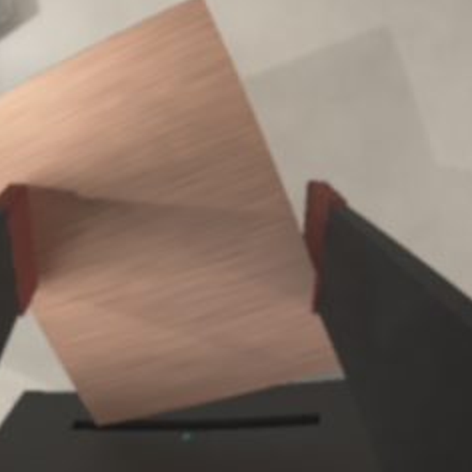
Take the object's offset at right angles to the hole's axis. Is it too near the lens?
Yes
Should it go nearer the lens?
No
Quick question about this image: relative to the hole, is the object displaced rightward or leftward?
It's displaced rightward.
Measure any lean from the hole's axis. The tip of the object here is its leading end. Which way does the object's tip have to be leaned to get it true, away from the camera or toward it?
Away
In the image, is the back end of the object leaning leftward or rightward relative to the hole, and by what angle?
Leftward, 13°
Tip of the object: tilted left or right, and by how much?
Right by 13°
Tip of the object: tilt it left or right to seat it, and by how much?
Left by 13°
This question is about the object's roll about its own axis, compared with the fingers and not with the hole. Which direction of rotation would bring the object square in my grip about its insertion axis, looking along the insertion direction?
Counterclockwise
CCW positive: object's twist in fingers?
-13°
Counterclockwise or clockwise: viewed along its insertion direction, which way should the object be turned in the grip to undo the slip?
It should be turned counterclockwise in the grip.
